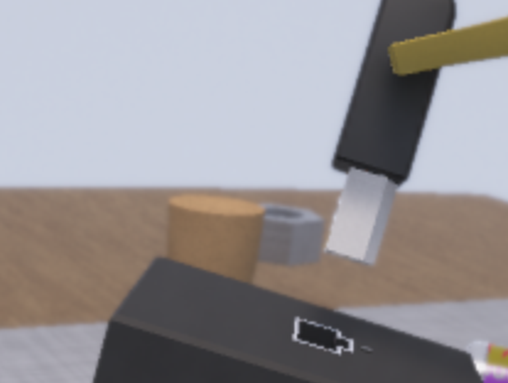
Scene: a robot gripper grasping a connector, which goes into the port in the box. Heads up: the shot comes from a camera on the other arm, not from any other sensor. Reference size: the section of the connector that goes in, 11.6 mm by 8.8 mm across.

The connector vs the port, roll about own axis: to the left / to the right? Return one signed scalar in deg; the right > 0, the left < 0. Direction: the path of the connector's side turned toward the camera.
-3
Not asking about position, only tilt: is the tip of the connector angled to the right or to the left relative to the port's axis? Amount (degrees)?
right, 1 degree
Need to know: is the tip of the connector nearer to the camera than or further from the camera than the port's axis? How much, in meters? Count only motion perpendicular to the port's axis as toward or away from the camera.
further, 0.0084 m
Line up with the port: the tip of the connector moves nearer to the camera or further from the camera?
nearer
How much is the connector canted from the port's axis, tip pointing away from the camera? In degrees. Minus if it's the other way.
-14
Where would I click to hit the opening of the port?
[317, 335]
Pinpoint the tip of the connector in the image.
[342, 257]
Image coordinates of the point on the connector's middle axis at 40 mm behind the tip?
[406, 42]
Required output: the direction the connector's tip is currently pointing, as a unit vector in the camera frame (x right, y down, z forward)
[-0.29, 0.95, 0.06]
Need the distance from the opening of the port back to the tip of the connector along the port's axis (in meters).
0.0125 m
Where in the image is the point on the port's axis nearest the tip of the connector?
[340, 266]
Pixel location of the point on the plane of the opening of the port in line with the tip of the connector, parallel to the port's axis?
[320, 322]
